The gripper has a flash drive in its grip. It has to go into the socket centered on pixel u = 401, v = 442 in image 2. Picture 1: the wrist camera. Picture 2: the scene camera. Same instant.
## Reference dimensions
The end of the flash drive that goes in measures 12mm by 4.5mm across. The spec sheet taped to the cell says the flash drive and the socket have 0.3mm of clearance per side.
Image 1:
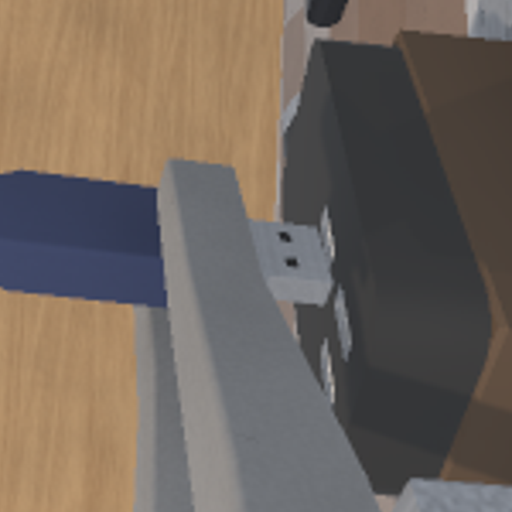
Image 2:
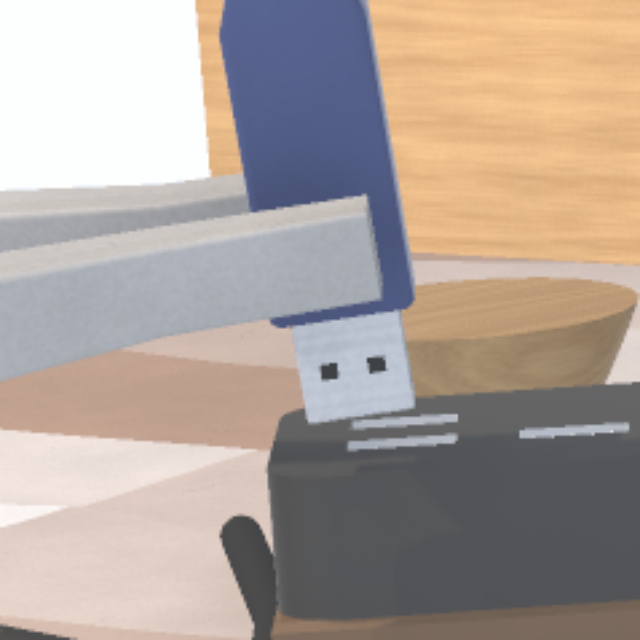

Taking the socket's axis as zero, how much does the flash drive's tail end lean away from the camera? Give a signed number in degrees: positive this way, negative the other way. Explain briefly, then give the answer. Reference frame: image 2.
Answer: If it were straight, the flash drive would be seen about 79° from end-on
It's seen about 73° from end-on
Its tail end leans 79 - 73 = 6° nearer to the camera, so its tip points further from the camera
=> -6
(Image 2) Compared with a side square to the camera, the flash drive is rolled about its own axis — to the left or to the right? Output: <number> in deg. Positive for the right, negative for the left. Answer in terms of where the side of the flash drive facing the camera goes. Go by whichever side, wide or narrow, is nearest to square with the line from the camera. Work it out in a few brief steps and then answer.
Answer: Across its tip, its midline runs from (308,419) to (415,403)
Square to the camera, that would run from (308,420) to (415,401)
So it's rolled about 4° to the left
=> -4
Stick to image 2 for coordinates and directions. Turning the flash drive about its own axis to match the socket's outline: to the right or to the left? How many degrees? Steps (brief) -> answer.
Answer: Across its tip, its midline runs from (308,419) to (415,403)
Matched to the socket, that would run from (308,419) to (415,403)
So it's rolled about 0°
=> 0°
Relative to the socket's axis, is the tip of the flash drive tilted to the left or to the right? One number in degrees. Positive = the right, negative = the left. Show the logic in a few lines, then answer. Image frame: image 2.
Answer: Tip at (362,411)
30 mm back along its center line: (316,150)
If it were straight, that would be at (340,141)
The difference has a component of 24.5 px to the left
At about 9.17 px/mm, that's 24.5 / 9.17 = 2.7 mm
Its tail end leans asin(2.7 / 30) = 5° that way, so its tip points to the right
=> 5
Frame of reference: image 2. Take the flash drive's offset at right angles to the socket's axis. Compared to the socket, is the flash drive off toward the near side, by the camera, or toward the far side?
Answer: Toward the near side, 14.3 mm.
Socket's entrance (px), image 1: (342,322)
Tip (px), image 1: (321,265)
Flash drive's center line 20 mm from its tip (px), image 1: (188,249)
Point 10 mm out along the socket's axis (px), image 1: (279,316)
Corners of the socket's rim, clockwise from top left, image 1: (340,282), (351,341), (344,364), (334,305)
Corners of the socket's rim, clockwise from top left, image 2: (347,441), (456,434), (455,443), (345,450)
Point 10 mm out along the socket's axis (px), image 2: (394,355)
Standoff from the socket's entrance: 6.7 mm
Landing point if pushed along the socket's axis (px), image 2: (366,470)
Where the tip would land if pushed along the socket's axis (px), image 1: (366,269)
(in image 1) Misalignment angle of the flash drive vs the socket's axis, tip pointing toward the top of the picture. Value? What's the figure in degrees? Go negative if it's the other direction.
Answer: -1
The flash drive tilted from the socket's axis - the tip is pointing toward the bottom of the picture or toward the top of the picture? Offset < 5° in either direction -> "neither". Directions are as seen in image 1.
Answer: neither
